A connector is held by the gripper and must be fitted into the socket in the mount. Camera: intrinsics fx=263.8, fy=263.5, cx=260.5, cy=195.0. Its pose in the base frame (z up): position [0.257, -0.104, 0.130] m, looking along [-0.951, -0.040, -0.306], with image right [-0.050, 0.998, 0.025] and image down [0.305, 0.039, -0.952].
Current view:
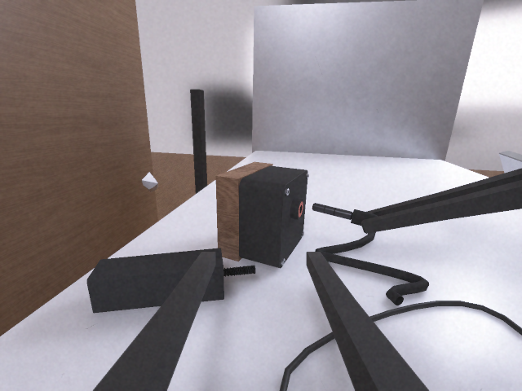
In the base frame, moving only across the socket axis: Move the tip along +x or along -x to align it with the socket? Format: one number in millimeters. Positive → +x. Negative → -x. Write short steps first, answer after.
Move down in the image ≈ 3.8 mm, along [0.33, -0.13, -0.94]
Move farther from the camera ≈ -3.2 mm, along [-0.87, 0.35, -0.35]
x: 3.8 × 0.33 + -3.2 × -0.87 = 4.0 mm
So: +4.0

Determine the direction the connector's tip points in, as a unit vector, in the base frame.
[-0.39, -0.92, 0.07]

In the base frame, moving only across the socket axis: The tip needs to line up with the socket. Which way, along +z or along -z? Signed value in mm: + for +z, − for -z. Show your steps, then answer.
Move down in the image ≈ 3.8 mm, along [0.33, -0.13, -0.94]
Move farther from the camera ≈ -3.2 mm, along [-0.87, 0.35, -0.35]
z: 3.8 × -0.94 + -3.2 × -0.35 = -2.5 mm
So: -2.5

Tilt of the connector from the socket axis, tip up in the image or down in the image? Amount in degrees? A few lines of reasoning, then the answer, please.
Tip at x=312, y=206
30 mm back along its center line: x=352, y=216
If it were straight, that would be at x=353, y=213
The difference has a component of 3.0 px down in the image
At about 1.36 px/mm, that's 3.0 / 1.36 = 2.2 mm
Its rear end leans asin(2.2 / 30) = 4° that way, so its tip points up in the image
So: 4° up

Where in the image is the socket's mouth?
x=300, y=209

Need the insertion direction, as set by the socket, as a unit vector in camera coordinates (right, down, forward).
[-0.91, -0.15, 0.39]

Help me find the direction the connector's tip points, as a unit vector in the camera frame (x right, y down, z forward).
[-0.89, -0.22, 0.39]

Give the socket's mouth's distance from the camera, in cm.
20.9 cm

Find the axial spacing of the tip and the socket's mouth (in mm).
8.4

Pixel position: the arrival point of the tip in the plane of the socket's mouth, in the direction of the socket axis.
x=302, y=204
